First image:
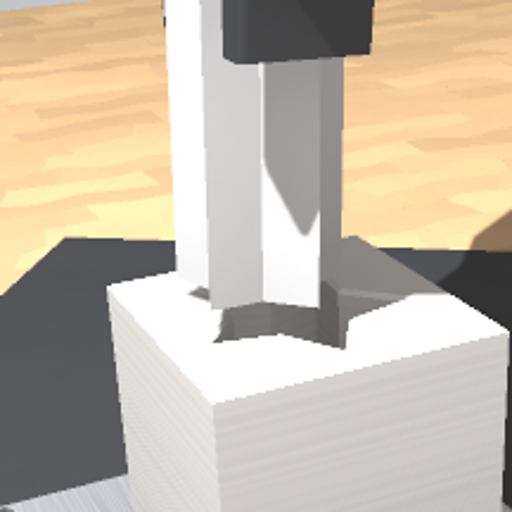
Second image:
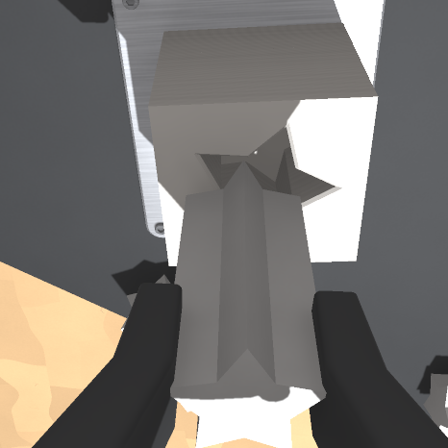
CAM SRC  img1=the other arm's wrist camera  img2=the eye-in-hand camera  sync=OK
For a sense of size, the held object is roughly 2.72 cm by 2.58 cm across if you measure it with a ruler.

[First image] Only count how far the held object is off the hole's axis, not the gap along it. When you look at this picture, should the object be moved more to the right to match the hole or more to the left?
right
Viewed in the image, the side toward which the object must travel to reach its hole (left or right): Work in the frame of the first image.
Right
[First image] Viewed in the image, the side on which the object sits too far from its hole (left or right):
Left
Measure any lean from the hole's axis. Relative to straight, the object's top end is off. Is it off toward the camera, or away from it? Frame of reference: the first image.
away
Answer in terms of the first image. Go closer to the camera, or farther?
Closer.
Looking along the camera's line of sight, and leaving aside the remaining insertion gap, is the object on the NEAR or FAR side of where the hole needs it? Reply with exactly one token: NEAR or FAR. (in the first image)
FAR
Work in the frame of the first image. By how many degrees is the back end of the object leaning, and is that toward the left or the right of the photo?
2°, toward the right.
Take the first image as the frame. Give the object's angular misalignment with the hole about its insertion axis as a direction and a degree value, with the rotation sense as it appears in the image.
anticlockwise 16 deg
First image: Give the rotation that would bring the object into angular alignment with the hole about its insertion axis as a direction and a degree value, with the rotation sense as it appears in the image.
clockwise 16 deg
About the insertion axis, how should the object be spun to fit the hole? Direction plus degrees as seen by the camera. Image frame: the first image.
CW 16°
